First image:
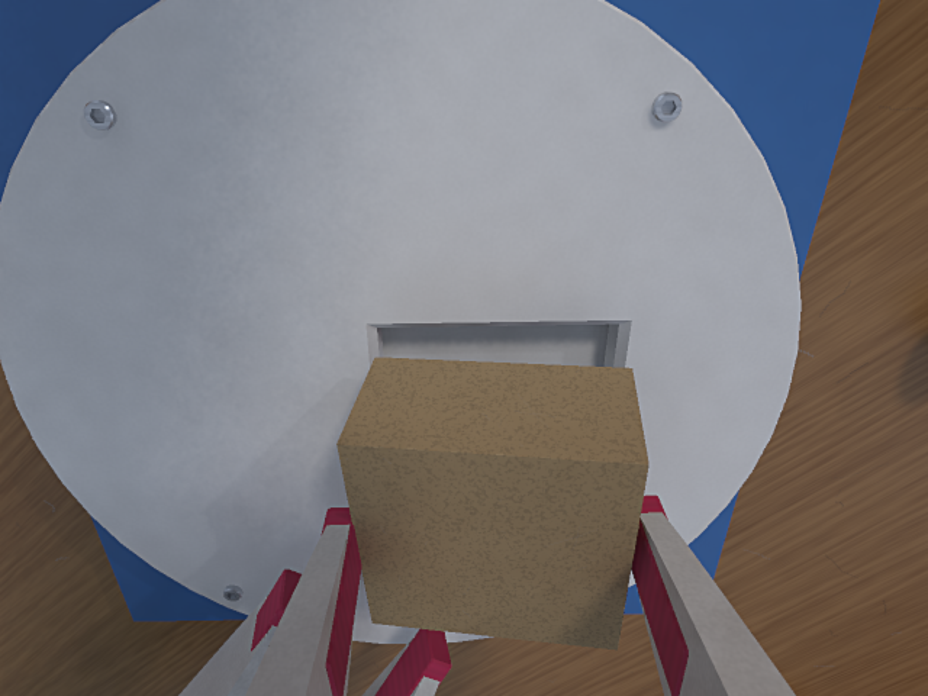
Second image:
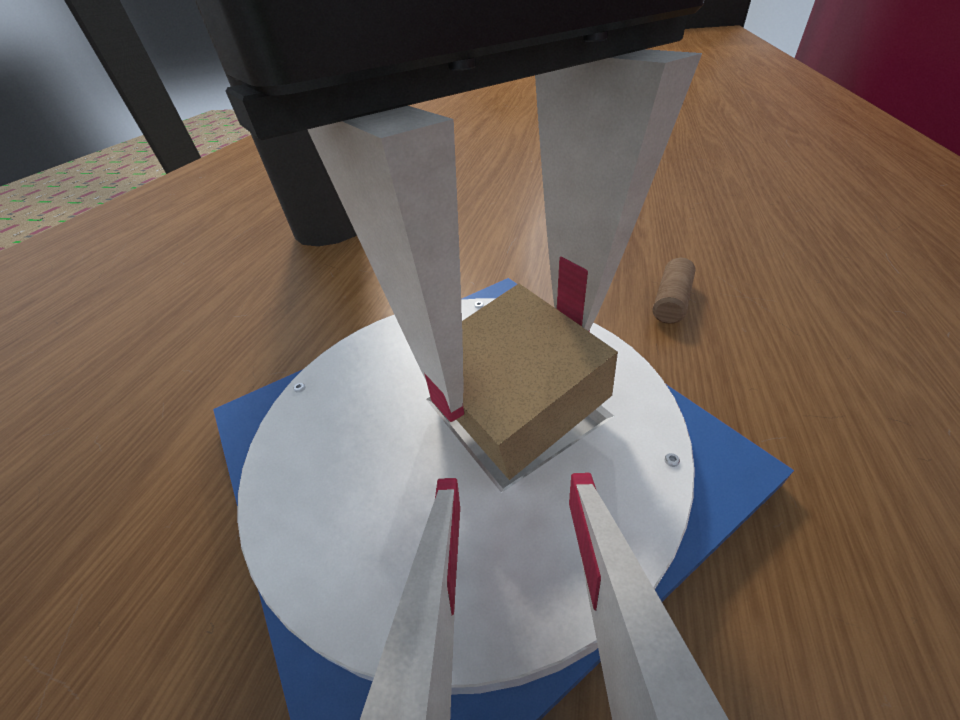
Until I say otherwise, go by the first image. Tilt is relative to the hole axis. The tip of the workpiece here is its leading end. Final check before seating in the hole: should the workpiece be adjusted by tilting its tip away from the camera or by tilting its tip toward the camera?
It should be adjusted by tilting its tip 3° away from the camera.
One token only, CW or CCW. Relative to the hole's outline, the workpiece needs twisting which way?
CW
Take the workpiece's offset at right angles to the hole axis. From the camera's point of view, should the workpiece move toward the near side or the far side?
Toward the near side.
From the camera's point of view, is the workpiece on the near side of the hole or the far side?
The far side.
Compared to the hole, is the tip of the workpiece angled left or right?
Right.
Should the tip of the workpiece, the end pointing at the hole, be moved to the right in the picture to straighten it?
No
